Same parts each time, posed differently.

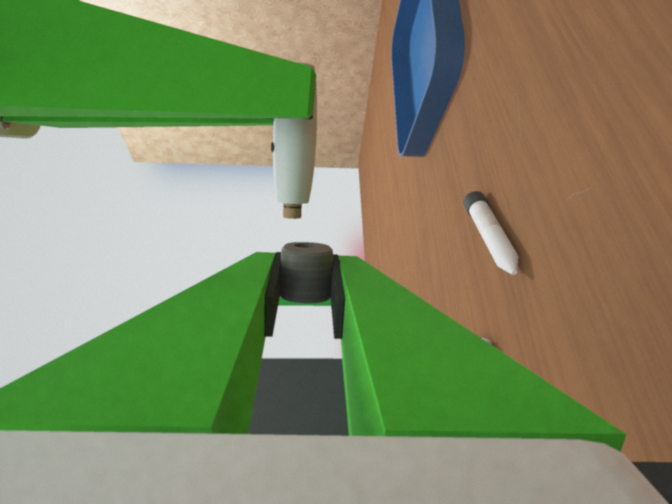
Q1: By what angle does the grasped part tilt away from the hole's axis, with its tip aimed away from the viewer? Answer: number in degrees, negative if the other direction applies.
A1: 0.0

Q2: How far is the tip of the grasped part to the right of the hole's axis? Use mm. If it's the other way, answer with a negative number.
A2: -4
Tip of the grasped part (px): (292, 217)
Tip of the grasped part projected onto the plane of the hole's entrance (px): (291, 245)
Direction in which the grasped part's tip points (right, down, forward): [-0.06, 0.98, 0.21]

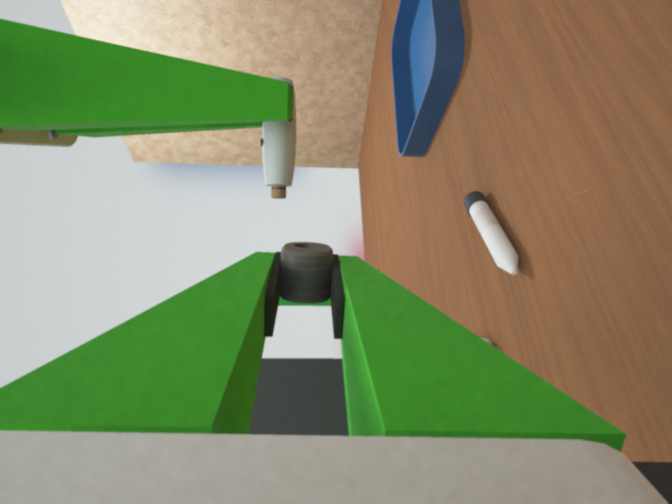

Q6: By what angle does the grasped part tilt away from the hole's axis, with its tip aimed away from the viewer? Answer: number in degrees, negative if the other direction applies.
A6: -10.4

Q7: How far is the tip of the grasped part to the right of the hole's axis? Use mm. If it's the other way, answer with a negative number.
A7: -10
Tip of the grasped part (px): (278, 198)
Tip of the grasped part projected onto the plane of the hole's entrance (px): (277, 228)
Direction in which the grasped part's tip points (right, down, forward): [-0.02, 1.00, 0.03]

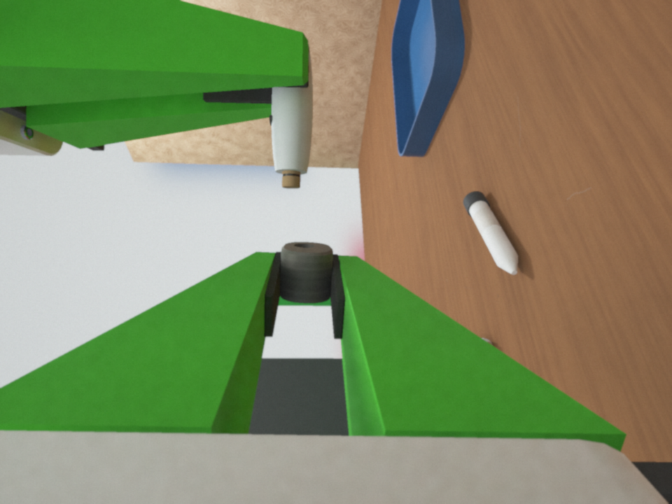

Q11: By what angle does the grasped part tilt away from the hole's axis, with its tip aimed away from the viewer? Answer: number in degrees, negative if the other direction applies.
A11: -12.5

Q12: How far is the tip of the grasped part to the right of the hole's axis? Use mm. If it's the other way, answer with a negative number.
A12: -5
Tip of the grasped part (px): (291, 187)
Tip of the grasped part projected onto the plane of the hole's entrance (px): (289, 243)
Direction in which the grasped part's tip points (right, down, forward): [-0.02, 1.00, 0.00]

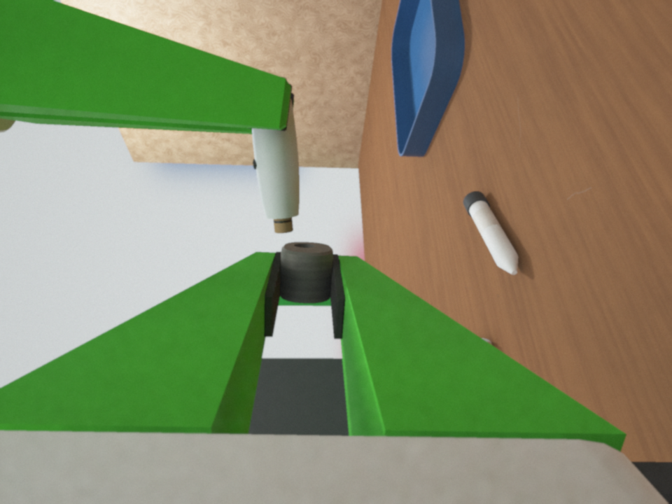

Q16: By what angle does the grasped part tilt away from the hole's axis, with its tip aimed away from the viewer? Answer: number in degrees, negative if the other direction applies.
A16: 0.8

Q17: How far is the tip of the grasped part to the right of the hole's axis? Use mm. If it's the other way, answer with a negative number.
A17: -7
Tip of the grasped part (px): (283, 231)
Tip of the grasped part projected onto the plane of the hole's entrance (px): (283, 246)
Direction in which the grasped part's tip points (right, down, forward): [0.07, 0.97, 0.23]
